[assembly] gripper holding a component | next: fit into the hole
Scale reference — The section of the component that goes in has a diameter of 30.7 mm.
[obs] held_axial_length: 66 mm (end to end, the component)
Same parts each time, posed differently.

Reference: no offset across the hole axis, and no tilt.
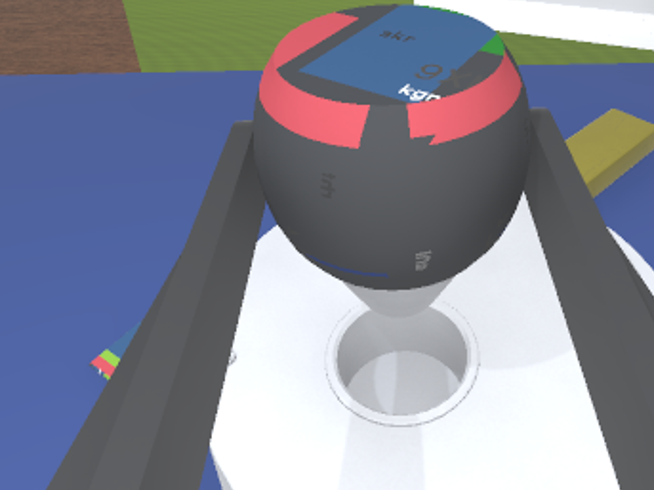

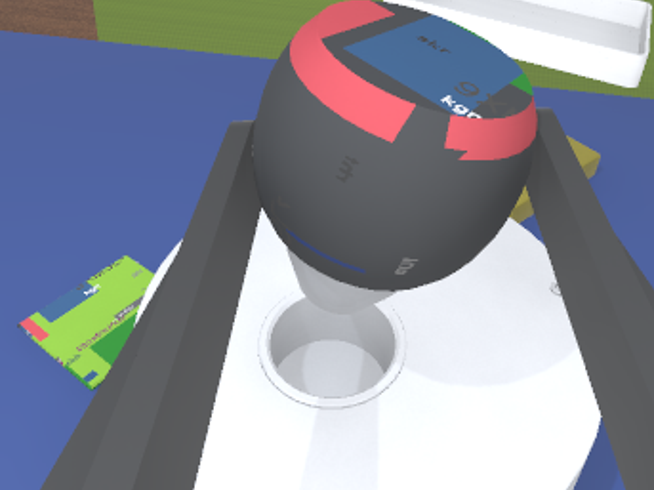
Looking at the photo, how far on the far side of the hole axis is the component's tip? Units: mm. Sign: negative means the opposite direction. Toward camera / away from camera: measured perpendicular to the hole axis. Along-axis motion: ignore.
-7.4

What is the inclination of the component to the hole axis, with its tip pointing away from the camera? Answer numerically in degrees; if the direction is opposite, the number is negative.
0
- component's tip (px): (337,281)
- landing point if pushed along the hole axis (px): (330,360)

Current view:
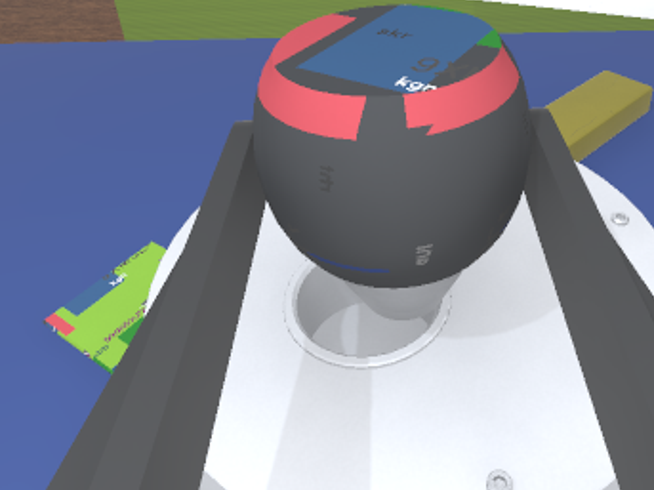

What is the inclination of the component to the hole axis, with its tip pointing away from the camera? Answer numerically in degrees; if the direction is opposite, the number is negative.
-2
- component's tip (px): (403,288)
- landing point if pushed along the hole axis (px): (403,290)

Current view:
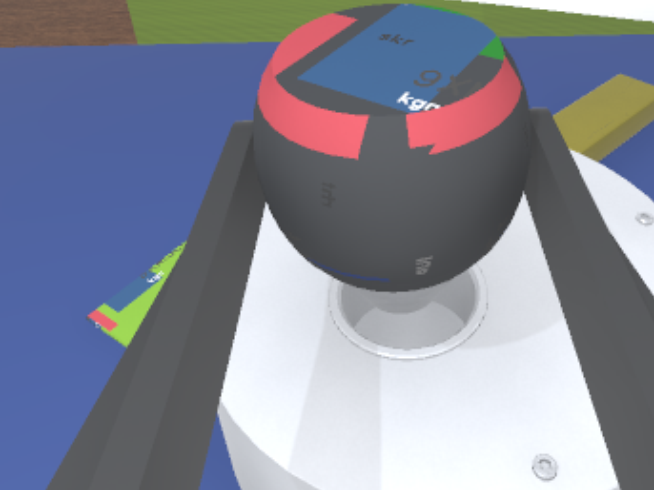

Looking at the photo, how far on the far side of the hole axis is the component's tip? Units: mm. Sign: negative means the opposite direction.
-2.6

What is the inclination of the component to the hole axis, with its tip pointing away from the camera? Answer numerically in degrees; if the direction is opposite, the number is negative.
2
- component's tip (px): (401,281)
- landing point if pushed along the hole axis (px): (401,296)

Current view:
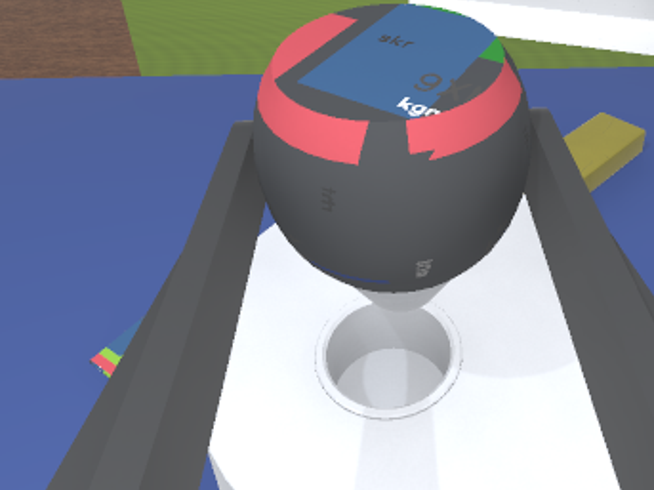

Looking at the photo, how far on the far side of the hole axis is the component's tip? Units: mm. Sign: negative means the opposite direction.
-3.0

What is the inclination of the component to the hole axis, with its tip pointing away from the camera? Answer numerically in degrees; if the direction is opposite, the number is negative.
4
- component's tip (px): (401,278)
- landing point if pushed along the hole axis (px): (404,355)

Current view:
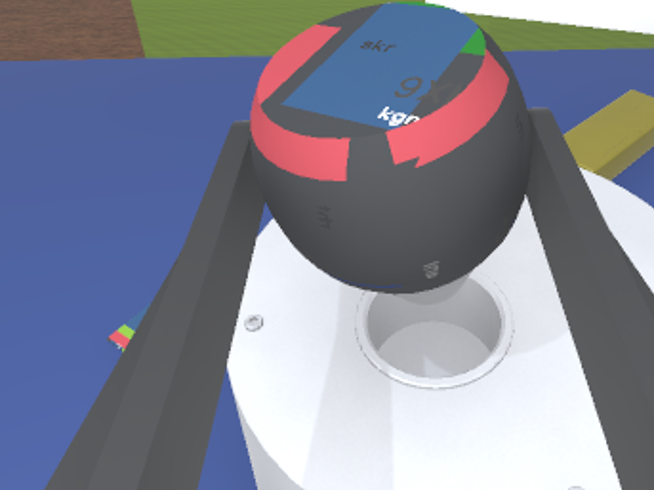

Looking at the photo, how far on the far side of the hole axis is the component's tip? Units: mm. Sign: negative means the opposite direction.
2.9

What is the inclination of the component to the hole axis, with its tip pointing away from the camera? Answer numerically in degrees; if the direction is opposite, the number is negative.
7
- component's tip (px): (429,271)
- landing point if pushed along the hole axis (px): (429,306)

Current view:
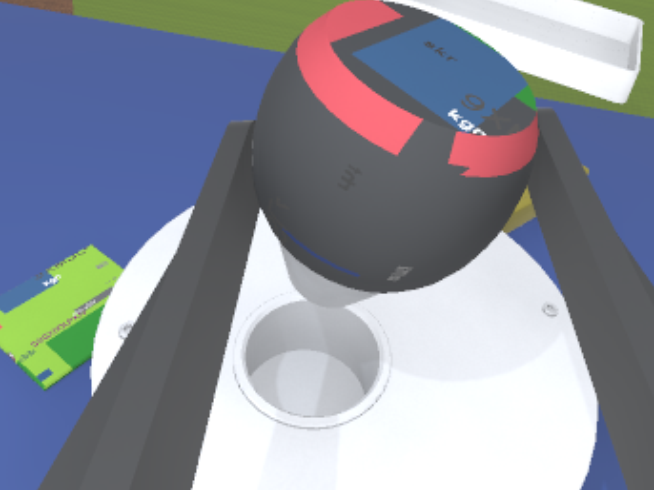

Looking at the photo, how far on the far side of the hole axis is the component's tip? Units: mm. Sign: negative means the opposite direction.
4.2

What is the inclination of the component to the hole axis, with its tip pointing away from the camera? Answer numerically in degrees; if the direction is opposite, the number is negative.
2
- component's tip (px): (326,274)
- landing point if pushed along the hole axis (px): (314,336)

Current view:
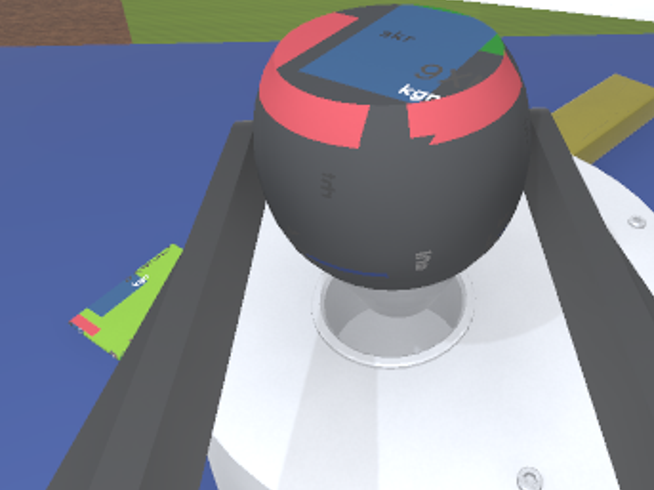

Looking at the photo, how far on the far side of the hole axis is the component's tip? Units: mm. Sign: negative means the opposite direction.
-0.8

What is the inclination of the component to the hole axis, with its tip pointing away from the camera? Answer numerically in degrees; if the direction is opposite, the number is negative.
0
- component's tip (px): (399,285)
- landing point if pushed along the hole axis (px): (399,296)
